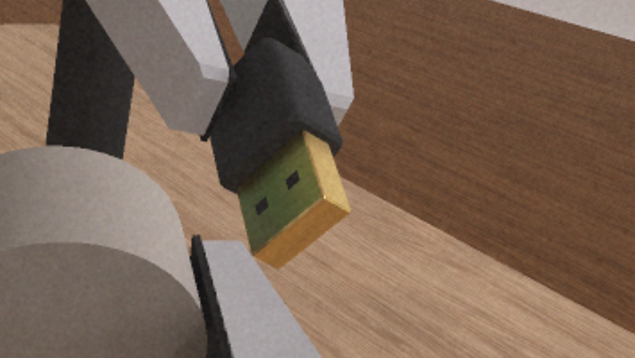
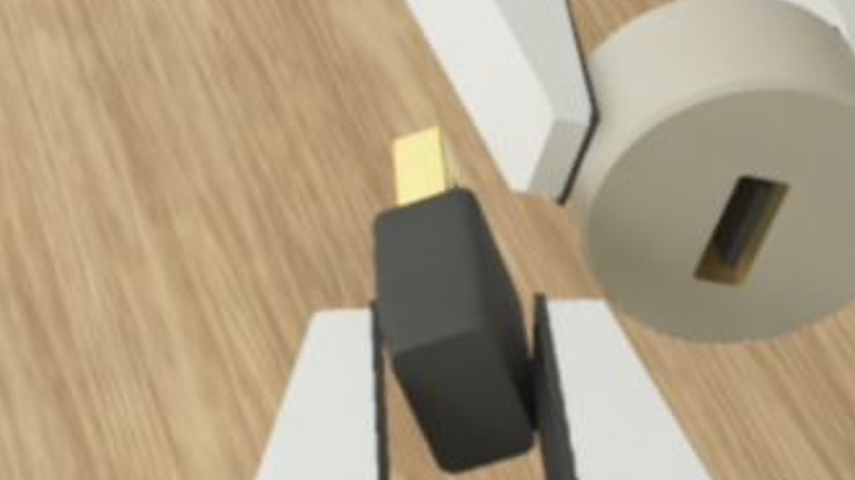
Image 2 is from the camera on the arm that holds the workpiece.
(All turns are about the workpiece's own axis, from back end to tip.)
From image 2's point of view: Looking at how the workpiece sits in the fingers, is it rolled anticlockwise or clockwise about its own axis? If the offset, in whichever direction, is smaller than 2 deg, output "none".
anticlockwise

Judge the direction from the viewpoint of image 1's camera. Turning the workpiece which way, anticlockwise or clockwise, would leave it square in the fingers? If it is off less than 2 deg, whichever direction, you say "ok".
anticlockwise

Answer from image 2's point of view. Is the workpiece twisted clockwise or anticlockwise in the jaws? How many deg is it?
anticlockwise, 18.6 deg

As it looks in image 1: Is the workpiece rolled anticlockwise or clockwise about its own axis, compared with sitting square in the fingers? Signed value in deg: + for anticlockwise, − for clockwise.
-18.6
